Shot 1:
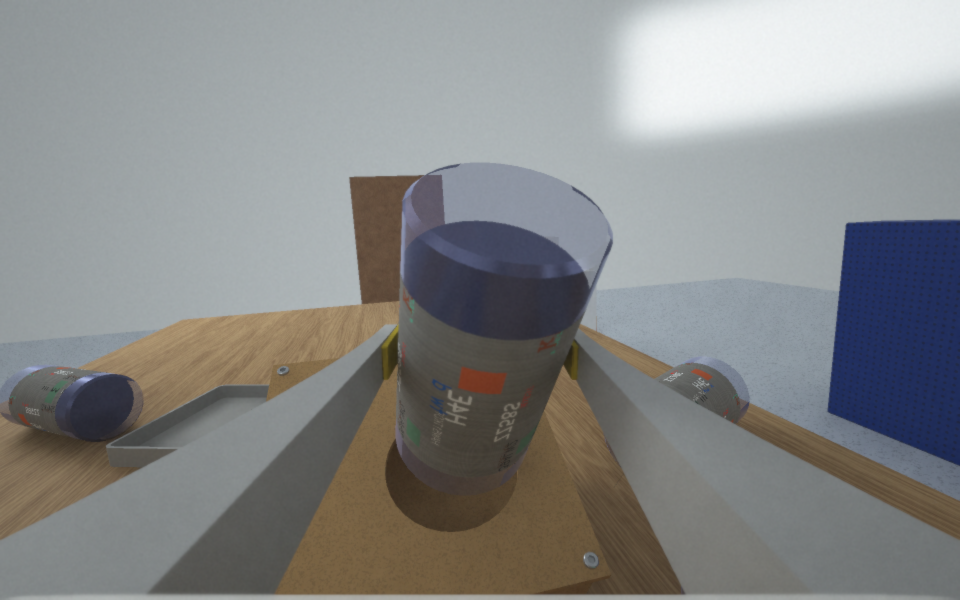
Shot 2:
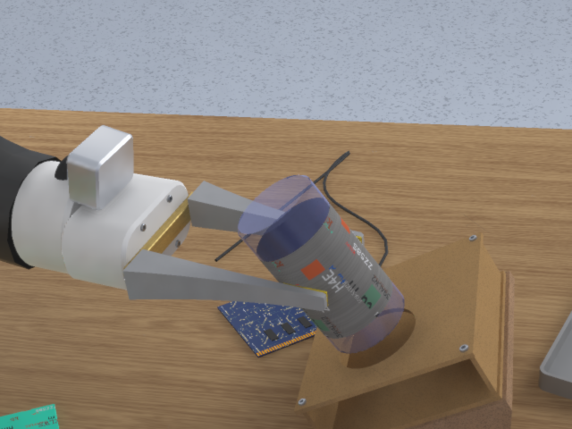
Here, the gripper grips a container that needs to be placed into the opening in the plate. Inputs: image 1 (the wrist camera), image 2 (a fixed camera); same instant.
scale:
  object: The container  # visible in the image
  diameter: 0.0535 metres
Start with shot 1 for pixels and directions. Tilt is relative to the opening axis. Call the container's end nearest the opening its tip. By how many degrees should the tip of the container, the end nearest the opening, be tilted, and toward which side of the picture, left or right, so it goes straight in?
5° to the right
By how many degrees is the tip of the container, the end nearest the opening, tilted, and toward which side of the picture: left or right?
5° to the left
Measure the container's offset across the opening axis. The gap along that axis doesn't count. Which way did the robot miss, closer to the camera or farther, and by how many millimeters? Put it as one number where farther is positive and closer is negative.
+5.0 mm
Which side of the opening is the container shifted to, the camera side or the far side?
The far side, 5.0 mm.
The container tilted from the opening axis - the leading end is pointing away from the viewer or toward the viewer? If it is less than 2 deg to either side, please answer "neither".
away
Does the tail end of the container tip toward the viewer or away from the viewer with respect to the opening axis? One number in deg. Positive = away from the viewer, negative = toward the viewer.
-3
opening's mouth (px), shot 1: (452,463)
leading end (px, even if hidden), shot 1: (462,432)
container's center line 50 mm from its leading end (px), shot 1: (479,349)
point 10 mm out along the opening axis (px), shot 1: (452,449)
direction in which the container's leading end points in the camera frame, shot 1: [-0.14, 0.75, 0.65]
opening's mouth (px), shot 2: (376,337)
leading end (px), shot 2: (370,322)
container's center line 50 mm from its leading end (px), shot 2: (324,267)
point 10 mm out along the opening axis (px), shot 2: (368,326)
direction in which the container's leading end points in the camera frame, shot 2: [0.59, 0.71, 0.39]
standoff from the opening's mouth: 1.48 cm
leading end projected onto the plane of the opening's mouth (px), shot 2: (381,339)
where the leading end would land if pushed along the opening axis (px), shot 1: (460,452)
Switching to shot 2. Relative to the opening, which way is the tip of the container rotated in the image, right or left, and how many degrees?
Right, 5 degrees
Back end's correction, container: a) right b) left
a
